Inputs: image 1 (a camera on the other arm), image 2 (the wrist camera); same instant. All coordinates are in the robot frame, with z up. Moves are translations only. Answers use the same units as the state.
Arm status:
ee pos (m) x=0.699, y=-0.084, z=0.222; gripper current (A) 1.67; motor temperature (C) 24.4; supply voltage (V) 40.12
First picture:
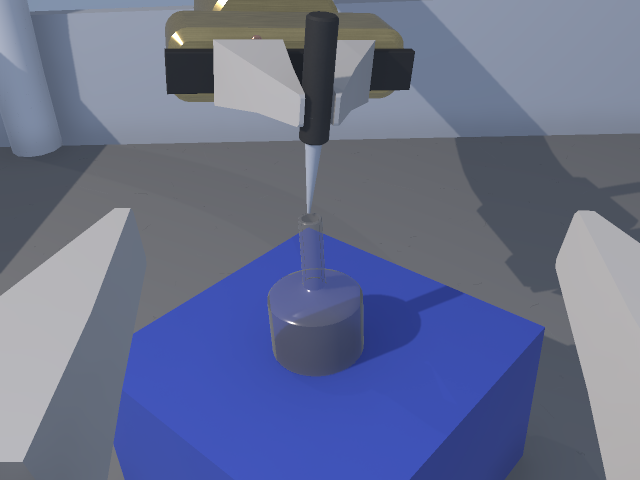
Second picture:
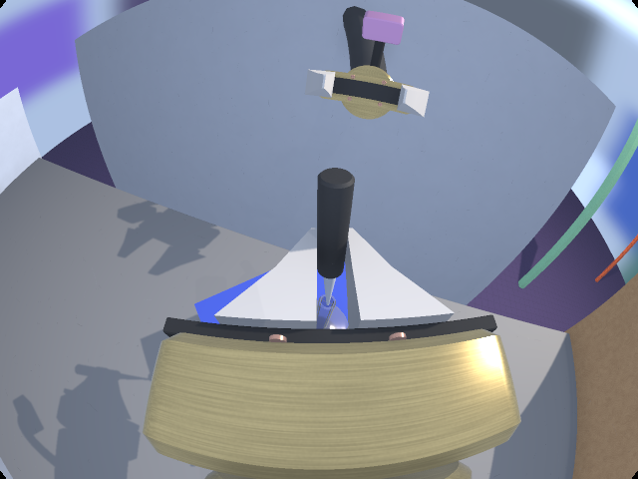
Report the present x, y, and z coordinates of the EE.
x=0.699, y=-0.084, z=0.222
